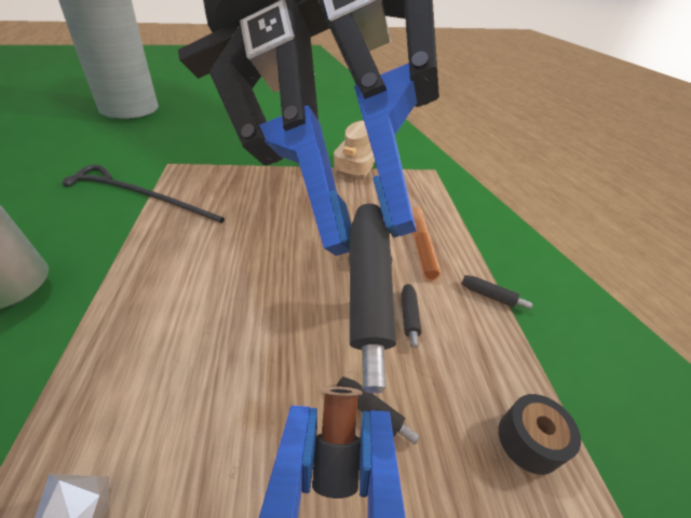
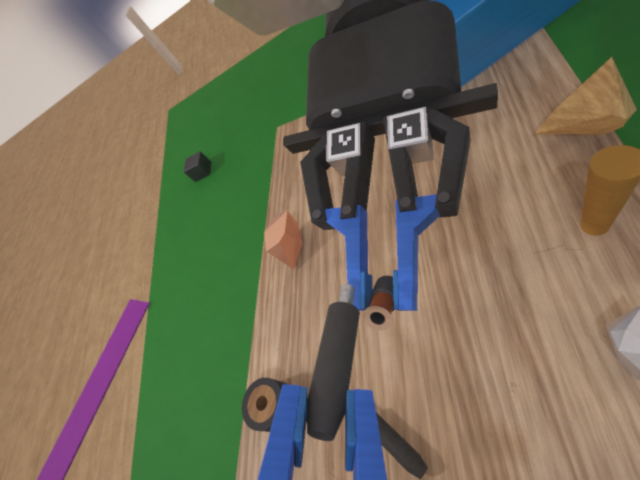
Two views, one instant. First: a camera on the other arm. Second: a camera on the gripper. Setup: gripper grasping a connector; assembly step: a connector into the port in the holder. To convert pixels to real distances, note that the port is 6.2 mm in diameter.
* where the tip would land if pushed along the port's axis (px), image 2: [350, 282]
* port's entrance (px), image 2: [377, 318]

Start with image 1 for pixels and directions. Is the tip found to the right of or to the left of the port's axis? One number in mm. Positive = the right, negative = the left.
8

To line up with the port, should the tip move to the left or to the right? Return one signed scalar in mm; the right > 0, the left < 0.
-8
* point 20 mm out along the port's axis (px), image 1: [346, 316]

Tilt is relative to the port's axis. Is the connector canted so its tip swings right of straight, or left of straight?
Right
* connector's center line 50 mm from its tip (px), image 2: [321, 429]
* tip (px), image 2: [348, 287]

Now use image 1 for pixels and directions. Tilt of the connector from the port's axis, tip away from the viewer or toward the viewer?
toward

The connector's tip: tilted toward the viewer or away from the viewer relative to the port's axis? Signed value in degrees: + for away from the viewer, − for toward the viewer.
-20
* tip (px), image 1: [374, 391]
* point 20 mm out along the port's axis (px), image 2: [365, 353]
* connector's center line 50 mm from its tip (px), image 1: [369, 215]
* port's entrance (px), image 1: [341, 391]
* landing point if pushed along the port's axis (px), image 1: [373, 407]

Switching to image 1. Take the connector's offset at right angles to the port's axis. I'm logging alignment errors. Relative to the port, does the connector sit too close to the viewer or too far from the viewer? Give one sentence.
It sits too close to the viewer.

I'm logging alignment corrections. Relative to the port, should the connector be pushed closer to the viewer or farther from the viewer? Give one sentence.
It should be pushed farther from the viewer.
